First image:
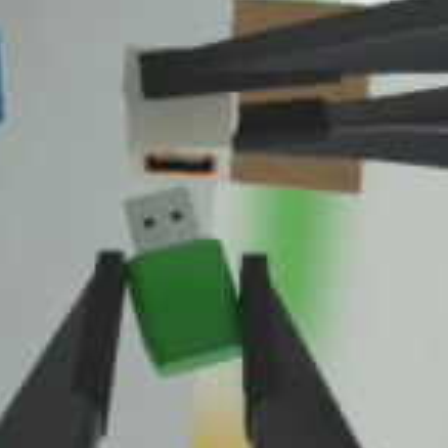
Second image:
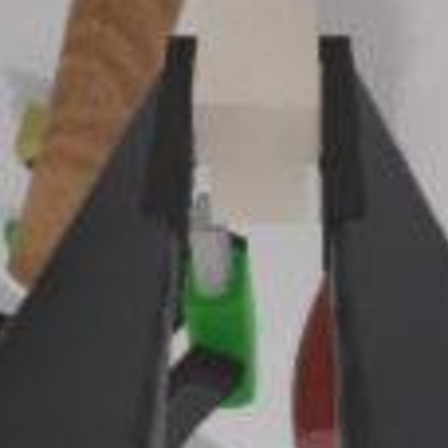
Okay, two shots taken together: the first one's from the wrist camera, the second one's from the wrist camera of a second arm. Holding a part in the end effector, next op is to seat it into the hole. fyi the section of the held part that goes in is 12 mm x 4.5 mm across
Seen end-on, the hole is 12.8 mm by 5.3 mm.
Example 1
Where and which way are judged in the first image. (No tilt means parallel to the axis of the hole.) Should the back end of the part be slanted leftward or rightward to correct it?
It should be slanted leftward.
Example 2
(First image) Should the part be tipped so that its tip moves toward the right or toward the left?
Its tip should move toward the right.
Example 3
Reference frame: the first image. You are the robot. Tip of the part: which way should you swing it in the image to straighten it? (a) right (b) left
a
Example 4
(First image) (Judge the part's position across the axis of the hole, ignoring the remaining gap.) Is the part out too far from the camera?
No
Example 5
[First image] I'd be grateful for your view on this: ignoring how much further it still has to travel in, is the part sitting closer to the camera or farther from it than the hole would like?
closer
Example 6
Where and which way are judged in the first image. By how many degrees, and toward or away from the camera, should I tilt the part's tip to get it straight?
5 degrees, away from the camera.
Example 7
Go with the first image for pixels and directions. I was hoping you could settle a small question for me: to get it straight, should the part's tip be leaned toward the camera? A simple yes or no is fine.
No
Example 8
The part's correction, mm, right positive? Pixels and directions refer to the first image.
4.4 mm
